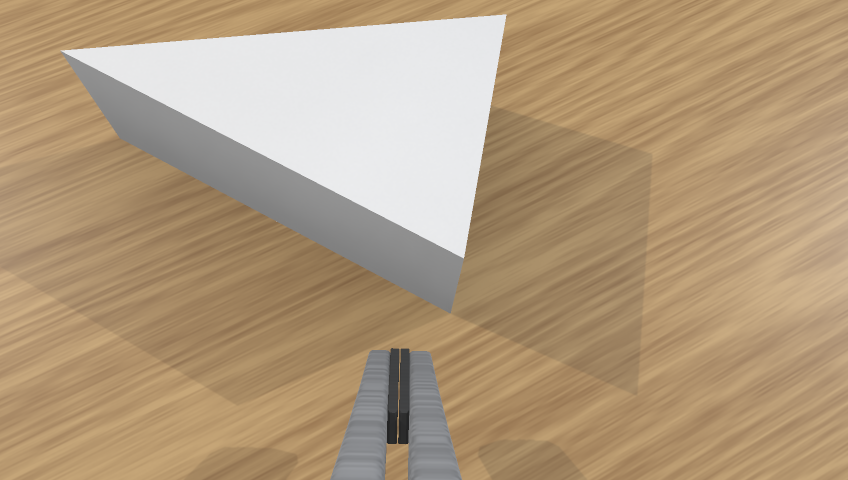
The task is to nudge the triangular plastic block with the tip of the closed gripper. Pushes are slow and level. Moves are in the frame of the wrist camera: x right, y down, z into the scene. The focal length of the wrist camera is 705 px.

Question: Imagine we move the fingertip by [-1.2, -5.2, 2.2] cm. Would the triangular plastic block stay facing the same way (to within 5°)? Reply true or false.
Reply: false
